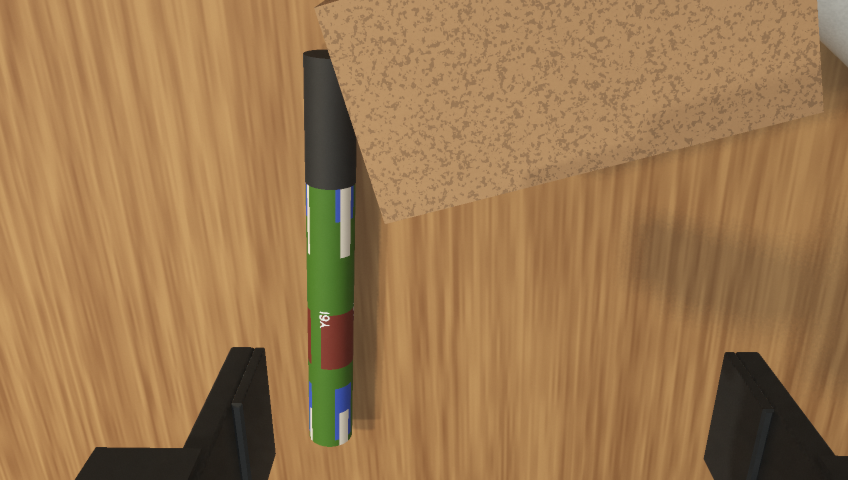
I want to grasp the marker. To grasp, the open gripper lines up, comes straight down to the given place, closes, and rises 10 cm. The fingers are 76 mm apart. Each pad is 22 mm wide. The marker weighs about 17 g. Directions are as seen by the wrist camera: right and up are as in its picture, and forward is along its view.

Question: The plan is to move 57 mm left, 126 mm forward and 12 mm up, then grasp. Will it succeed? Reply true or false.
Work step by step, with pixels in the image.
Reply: Open fingertips: (184, 287) and (403, 289)
Their height above the table: 5 mm
Way in: clear.
The fingers overlap it by 11 mm from their tips.
Width at the pads: 16 mm
Once gripped, the pads press on it head-on.
Weight: about 17 g
Center of mass: (330, 264), 11 mm horizontally from the middle of where it's gripped
The pads can hold that.
Answer: true

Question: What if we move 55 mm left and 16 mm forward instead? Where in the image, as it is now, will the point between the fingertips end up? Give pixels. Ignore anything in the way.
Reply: (198, 384)
